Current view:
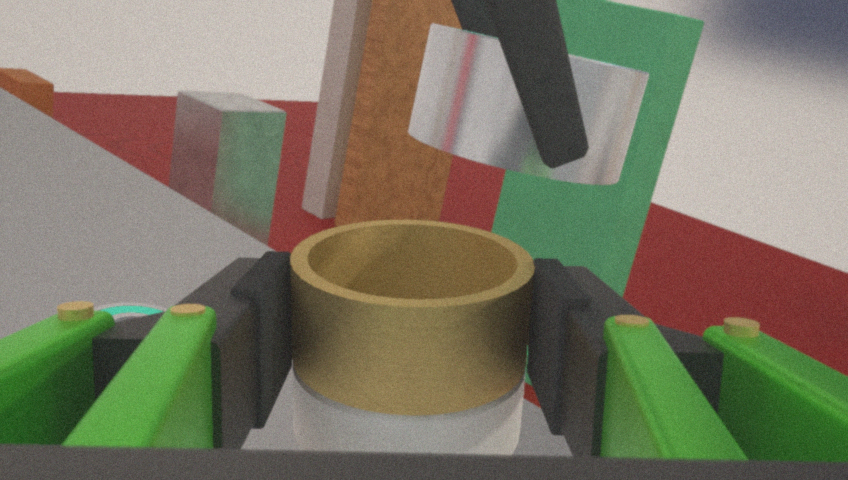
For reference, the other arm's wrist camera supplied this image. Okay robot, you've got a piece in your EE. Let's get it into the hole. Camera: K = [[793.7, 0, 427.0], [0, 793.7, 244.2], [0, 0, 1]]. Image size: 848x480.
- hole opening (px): (412, 257)
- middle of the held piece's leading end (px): (512, 153)
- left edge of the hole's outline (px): (309, 251)
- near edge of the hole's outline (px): (404, 298)
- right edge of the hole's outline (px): (517, 263)
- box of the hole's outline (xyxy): [307, 224, 517, 299]
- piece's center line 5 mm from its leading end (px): (518, 128)
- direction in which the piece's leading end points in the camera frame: [-0.21, 0.94, 0.27]
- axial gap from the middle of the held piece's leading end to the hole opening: 21.2 mm
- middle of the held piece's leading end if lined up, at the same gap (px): (416, 151)
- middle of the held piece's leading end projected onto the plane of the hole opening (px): (504, 258)

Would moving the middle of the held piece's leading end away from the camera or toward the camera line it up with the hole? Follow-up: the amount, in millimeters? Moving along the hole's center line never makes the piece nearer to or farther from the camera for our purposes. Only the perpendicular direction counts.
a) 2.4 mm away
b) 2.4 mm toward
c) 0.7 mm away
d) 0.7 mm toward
b

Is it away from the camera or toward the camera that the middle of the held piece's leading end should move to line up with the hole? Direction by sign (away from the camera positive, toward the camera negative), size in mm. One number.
-2.4

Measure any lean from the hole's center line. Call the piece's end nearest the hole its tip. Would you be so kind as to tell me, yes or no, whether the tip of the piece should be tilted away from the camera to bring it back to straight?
Yes

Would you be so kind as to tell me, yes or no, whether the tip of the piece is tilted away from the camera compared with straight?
No

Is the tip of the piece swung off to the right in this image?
No.
